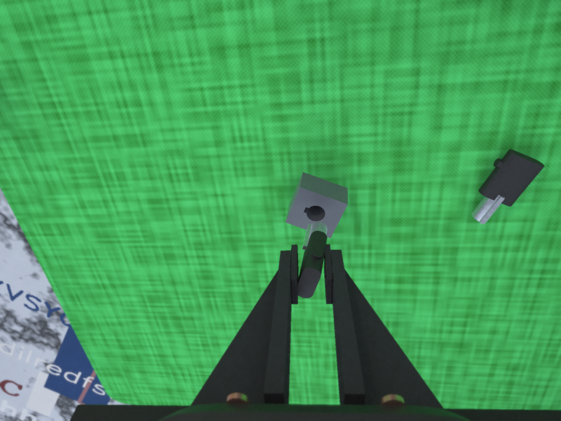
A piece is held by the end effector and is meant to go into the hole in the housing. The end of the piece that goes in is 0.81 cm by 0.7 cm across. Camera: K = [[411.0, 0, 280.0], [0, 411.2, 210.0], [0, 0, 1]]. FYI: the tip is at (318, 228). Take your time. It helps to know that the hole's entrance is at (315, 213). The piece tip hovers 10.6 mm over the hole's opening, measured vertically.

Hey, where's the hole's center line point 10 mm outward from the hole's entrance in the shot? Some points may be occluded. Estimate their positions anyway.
(314, 226)

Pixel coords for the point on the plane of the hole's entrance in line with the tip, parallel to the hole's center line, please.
(320, 214)

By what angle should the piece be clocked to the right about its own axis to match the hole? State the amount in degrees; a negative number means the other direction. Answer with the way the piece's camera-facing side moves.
+4

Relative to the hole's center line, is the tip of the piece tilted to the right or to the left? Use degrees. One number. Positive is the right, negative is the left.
+4

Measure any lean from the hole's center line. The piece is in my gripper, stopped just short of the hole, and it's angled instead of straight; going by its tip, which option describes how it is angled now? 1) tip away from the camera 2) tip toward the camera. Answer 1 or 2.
2
